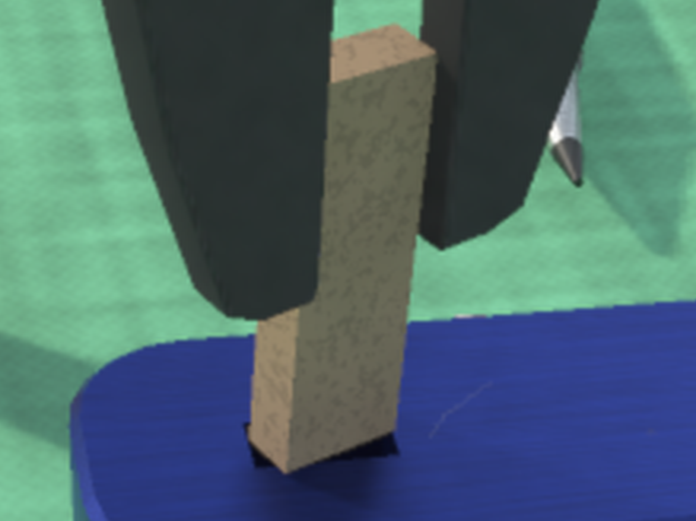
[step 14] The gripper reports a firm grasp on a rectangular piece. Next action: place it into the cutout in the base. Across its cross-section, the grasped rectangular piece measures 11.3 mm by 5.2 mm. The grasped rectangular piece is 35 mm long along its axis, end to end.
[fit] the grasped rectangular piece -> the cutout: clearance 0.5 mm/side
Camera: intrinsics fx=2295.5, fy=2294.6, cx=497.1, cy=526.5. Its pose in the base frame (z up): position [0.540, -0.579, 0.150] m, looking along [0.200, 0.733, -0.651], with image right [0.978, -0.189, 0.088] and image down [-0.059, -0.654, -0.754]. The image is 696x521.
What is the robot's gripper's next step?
Roll the rectangular piece 25° clockwise, as seen from its upper end. Then push it straight in.

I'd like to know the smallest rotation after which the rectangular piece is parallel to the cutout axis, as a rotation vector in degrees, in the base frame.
[1, -2, 0]

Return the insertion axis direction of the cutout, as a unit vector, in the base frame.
[0.00, 0.00, -1.00]

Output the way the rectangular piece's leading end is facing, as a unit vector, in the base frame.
[-0.03, -0.01, -1.00]

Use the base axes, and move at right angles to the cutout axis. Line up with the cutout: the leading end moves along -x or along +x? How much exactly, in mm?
-x, 0.1 mm
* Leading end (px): (322, 434)
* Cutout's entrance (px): (321, 439)
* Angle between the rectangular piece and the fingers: 2°
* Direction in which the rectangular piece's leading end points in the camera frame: [-0.12, 0.77, 0.63]
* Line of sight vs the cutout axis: 51°

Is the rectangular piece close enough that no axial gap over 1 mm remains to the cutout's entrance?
Yes
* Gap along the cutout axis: 0.4 mm
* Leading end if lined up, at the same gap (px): (321, 435)
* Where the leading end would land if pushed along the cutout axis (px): (322, 438)
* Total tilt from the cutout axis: 2°
